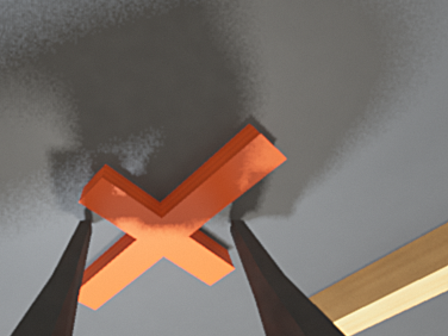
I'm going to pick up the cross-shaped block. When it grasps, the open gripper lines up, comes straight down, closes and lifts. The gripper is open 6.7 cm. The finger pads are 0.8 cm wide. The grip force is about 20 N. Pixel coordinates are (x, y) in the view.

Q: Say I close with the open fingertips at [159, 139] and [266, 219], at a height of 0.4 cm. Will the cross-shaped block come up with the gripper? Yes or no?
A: Yes
